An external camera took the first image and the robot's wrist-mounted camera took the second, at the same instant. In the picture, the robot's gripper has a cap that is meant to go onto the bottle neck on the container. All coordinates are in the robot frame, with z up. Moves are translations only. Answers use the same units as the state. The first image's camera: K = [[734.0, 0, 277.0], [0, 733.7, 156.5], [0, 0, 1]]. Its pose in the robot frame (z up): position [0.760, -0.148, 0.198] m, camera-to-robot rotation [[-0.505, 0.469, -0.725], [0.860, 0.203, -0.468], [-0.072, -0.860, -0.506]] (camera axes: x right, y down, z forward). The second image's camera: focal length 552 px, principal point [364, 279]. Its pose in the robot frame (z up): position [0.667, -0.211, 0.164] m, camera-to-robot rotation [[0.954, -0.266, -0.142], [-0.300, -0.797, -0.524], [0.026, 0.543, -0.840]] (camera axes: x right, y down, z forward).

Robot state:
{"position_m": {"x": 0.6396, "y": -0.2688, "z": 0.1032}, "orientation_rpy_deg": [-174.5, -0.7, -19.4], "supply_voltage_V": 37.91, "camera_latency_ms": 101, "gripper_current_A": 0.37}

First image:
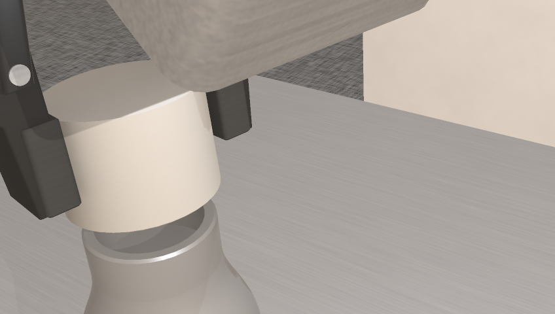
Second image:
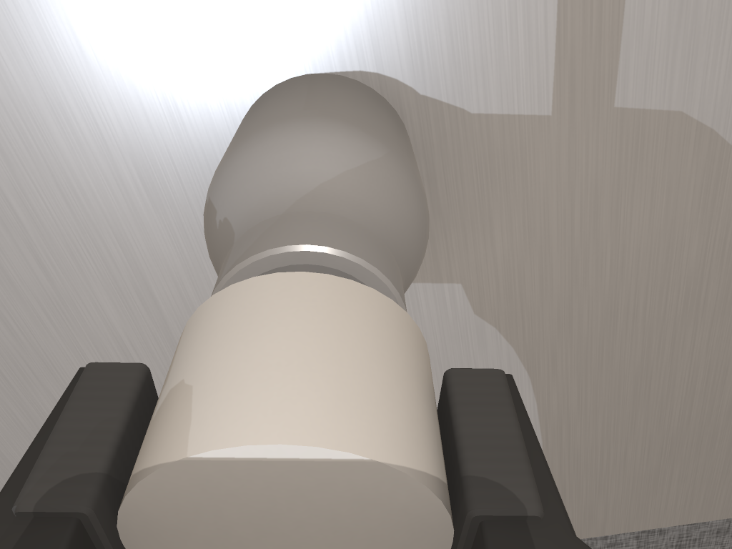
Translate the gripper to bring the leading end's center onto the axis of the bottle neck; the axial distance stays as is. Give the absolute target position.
{"x": 0.6394, "y": -0.2688, "z": 0.1032}
